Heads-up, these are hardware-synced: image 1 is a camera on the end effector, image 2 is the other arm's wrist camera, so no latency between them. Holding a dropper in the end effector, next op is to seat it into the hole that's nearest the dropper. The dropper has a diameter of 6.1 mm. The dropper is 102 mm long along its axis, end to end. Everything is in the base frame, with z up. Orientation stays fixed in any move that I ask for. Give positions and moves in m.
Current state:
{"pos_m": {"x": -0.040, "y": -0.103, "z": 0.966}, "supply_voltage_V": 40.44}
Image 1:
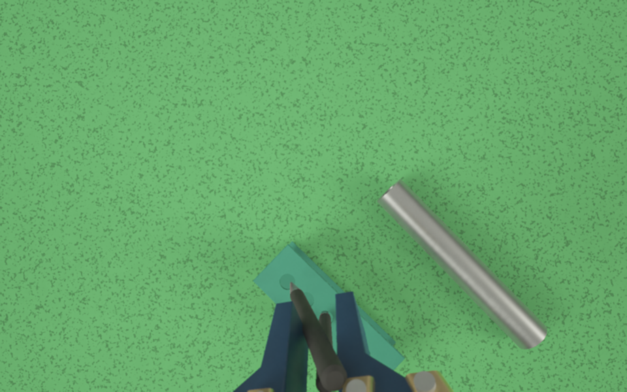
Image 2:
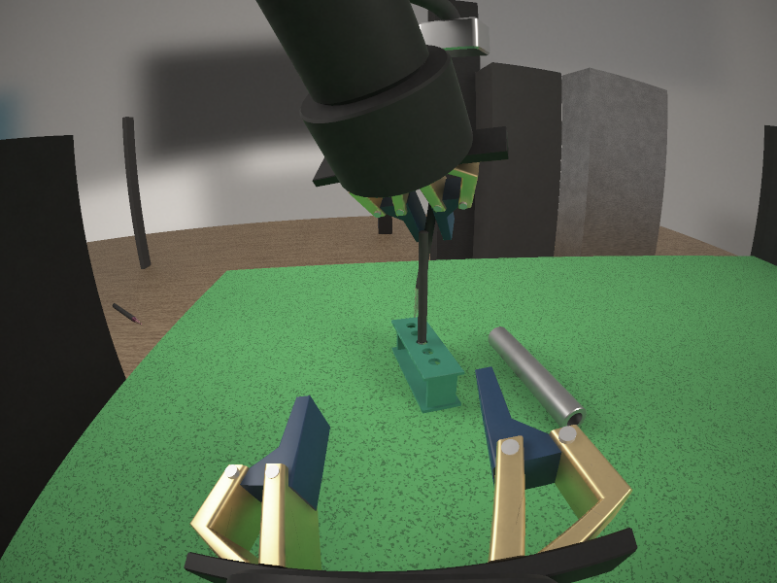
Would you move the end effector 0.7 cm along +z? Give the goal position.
{"x": -0.040, "y": -0.103, "z": 0.973}
